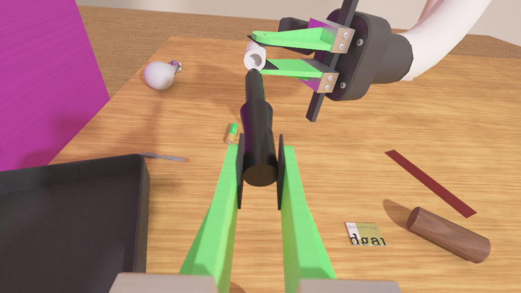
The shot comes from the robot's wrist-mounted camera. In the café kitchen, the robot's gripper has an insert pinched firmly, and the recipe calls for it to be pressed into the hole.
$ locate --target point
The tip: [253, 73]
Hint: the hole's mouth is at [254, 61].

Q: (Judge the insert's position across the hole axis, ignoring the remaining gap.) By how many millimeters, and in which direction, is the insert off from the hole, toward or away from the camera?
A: 3 mm away from the camera

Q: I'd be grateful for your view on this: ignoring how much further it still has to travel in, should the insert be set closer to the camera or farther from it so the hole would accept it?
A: closer

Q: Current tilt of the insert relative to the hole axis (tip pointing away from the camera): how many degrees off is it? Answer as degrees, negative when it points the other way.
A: -5

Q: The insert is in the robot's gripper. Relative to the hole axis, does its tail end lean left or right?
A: Right

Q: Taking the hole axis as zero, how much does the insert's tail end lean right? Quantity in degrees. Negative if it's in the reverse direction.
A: 6
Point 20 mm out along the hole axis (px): [253, 73]
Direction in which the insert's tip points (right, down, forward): [-0.06, -0.70, 0.71]
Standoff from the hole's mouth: 12 mm
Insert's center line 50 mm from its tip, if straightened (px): [247, 117]
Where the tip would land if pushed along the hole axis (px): [254, 66]
